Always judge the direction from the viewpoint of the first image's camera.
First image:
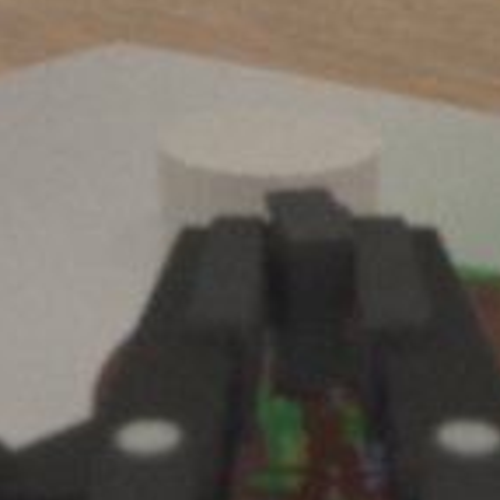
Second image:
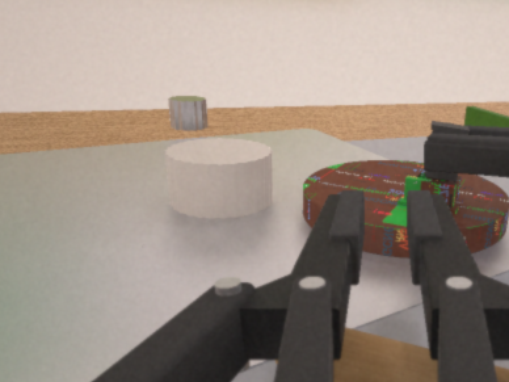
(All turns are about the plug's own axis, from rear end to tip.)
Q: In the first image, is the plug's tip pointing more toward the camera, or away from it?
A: Away
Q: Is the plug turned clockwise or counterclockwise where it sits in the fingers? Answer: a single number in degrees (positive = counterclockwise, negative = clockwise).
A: 14
